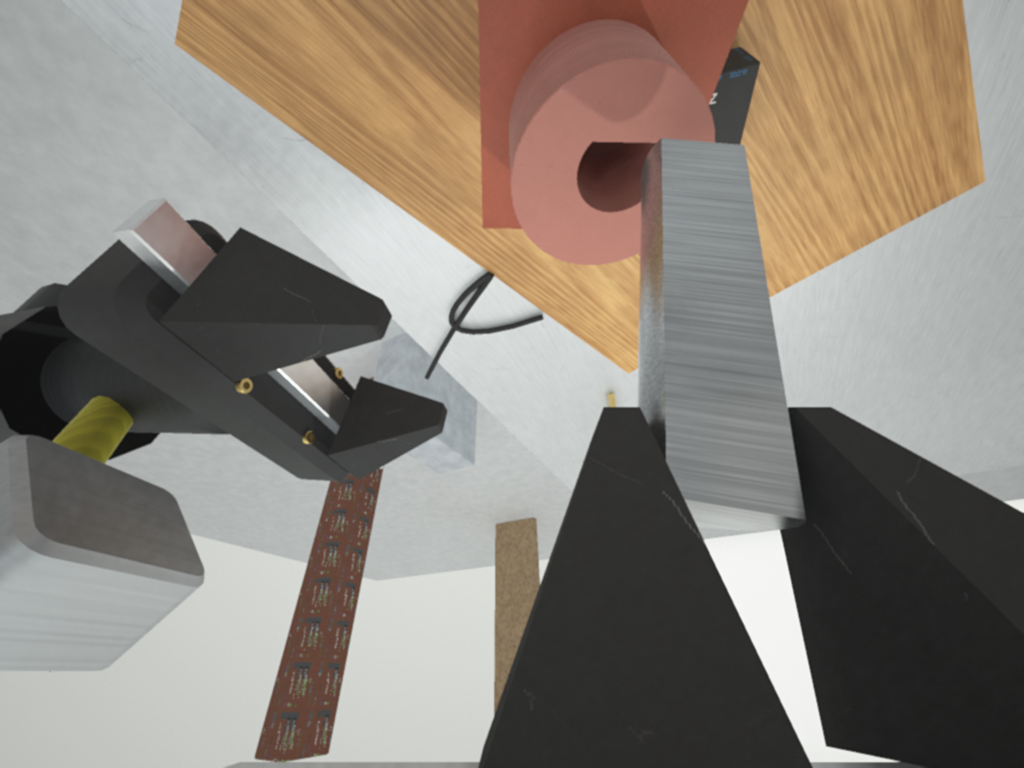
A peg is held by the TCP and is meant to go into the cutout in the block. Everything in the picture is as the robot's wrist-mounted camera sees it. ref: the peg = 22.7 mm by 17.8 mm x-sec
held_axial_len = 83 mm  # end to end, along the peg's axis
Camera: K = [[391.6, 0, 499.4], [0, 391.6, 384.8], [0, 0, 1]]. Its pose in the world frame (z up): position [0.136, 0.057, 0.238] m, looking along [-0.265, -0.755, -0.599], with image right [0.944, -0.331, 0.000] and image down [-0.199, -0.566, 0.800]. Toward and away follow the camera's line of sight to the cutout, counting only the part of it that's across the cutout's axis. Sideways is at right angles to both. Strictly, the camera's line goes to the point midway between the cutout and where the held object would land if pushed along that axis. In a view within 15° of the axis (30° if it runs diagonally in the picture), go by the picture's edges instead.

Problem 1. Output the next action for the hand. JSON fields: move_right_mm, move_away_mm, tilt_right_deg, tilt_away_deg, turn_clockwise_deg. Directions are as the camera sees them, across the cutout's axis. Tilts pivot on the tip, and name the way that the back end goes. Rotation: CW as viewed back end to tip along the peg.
{"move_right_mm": -15.1, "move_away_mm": 1.8, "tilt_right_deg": 14, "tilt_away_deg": -2, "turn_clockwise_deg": 1}

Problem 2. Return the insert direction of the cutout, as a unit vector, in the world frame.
[0.00, 0.00, -1.00]

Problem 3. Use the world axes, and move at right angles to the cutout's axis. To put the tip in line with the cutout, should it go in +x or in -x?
-x

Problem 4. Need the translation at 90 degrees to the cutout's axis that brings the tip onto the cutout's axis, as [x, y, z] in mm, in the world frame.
[-13.6, -6.9, 0.0]

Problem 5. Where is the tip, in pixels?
(690, 167)

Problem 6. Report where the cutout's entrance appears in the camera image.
(620, 171)

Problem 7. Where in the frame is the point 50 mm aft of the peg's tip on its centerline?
(701, 337)

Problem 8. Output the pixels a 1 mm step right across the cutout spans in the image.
3.8

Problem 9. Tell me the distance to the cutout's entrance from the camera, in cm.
13.9 cm

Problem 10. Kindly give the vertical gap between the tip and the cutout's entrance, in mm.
22.1 mm

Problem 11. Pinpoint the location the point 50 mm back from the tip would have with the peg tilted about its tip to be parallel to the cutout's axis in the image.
(777, 306)

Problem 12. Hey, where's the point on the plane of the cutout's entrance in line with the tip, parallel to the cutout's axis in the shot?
(667, 130)
